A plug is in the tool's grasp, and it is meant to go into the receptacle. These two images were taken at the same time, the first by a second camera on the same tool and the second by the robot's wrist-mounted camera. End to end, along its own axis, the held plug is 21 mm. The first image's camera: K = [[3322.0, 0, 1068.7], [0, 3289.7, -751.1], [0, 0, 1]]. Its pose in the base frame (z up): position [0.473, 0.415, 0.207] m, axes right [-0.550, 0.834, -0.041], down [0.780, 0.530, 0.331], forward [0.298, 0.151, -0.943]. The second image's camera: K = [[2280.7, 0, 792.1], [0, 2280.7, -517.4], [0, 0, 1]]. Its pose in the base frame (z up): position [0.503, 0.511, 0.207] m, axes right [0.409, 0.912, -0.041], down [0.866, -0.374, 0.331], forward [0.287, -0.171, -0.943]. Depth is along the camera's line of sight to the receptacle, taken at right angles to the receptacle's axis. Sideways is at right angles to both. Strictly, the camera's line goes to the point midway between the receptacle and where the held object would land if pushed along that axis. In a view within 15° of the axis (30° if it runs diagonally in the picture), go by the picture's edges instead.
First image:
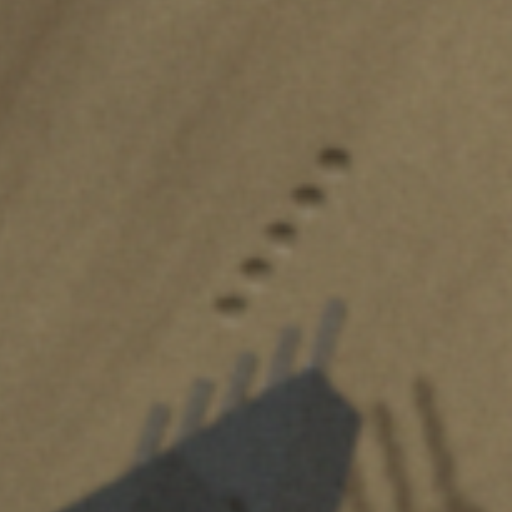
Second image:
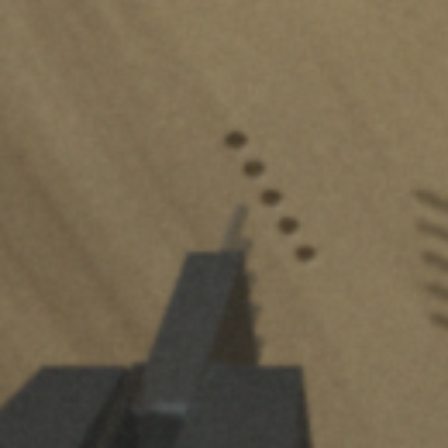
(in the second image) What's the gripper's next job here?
Swing the plug's tail end 2.5° left and 2.7° farther from the camera, pivoting on its tip. Turn it 22.1° counterclockwise, as seen from its tail end. Move the plug 0.5 mm left and 0.6 mm farther from the camera. Then slide it straight in.
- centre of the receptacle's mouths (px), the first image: [281, 237]
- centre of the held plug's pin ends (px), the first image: [247, 359]
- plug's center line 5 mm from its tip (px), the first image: [223, 436]
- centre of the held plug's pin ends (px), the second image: [249, 275]
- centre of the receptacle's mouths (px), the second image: [272, 199]
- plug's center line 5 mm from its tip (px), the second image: [233, 325]
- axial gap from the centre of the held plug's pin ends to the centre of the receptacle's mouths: 8.4 mm
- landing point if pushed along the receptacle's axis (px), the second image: [281, 195]
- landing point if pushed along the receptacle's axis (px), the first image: [296, 245]
